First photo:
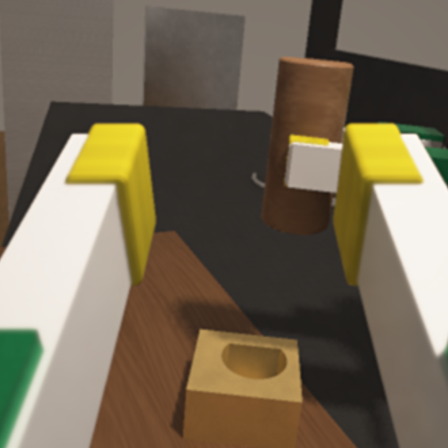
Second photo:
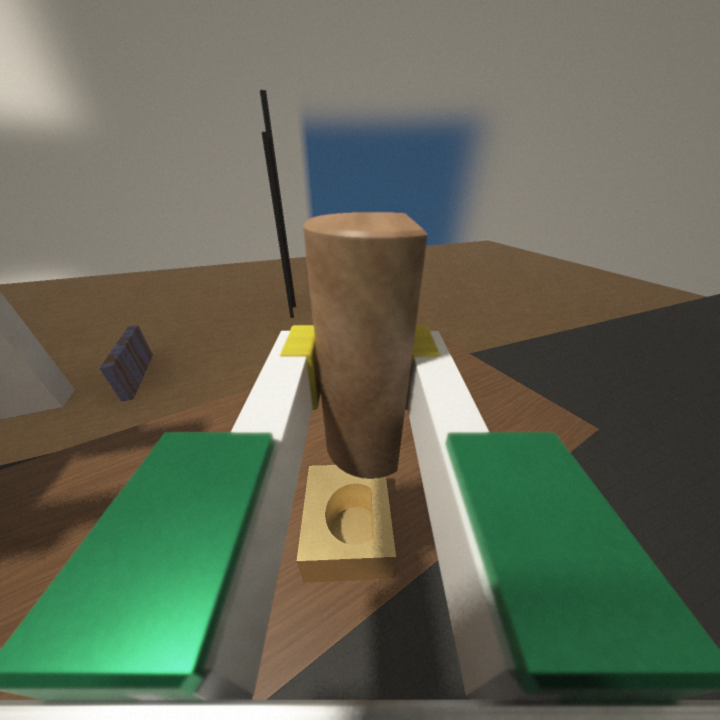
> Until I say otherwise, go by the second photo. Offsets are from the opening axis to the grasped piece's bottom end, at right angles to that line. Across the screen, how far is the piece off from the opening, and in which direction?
7.1 mm to the right
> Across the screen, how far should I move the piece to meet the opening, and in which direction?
7.1 mm to the left
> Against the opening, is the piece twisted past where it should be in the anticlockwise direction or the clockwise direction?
clockwise
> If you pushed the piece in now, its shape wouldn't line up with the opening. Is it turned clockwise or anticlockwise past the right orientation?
It's turned clockwise past it.
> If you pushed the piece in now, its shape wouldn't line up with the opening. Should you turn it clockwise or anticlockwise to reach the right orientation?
Turn it anticlockwise.
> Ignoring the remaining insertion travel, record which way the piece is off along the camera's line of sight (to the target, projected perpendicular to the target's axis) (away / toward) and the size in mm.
Toward, 13.1 mm
